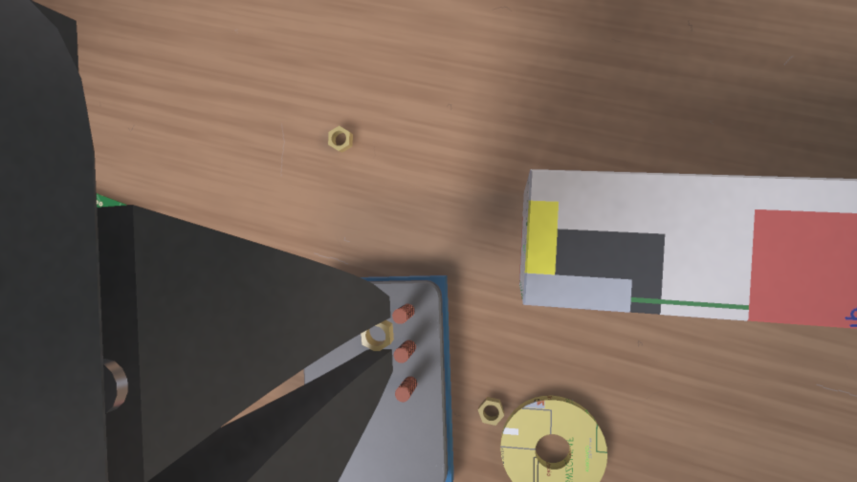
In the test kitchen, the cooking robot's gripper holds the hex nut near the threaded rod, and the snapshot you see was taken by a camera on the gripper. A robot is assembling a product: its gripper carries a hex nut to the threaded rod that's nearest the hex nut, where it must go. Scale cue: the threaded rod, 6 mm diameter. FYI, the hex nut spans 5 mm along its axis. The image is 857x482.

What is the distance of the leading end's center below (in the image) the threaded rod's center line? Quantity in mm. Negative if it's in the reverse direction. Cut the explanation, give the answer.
2
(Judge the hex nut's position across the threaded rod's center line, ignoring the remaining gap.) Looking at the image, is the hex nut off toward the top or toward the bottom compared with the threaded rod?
It's off toward the bottom of the image.
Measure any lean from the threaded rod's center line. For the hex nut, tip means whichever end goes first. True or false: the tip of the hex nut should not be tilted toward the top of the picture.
True
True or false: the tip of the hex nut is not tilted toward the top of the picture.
False
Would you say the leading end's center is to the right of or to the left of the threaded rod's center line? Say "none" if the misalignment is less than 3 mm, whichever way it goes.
none
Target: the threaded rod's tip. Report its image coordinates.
[399, 316]
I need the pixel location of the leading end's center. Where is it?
[379, 331]
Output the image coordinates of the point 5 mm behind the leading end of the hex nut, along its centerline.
[375, 336]
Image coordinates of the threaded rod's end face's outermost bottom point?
[399, 324]
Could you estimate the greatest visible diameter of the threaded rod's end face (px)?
15
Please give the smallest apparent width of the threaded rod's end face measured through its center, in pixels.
15
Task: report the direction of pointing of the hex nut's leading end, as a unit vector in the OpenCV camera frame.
[0.16, -0.13, 0.98]
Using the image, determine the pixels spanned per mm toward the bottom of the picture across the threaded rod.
2.6
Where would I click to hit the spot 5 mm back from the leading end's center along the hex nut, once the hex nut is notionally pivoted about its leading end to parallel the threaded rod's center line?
[375, 334]
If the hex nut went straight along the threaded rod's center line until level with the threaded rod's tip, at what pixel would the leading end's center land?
[395, 320]
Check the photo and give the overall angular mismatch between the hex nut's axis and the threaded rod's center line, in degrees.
8
